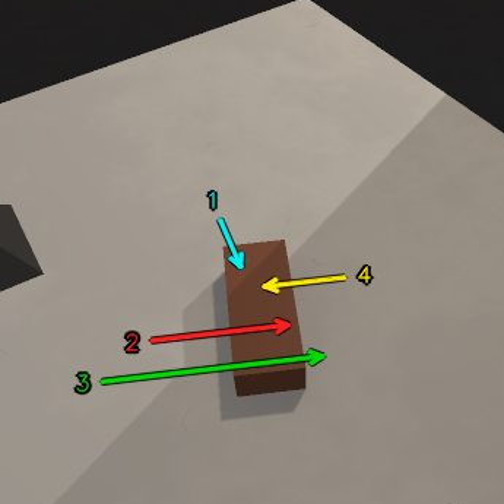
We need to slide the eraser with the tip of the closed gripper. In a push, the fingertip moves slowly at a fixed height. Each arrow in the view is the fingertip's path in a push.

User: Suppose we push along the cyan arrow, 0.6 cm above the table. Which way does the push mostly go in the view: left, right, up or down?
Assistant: down

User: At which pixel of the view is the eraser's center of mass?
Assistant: (262, 313)

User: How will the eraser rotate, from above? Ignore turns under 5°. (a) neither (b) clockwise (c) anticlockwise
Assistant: a
